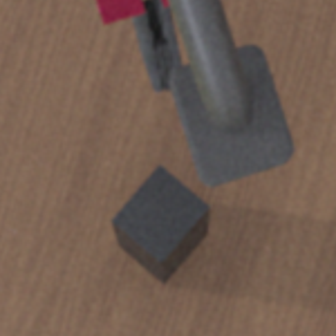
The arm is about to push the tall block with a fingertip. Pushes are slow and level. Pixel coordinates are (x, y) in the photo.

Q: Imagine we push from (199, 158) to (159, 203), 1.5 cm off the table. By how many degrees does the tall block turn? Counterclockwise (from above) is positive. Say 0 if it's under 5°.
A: 19
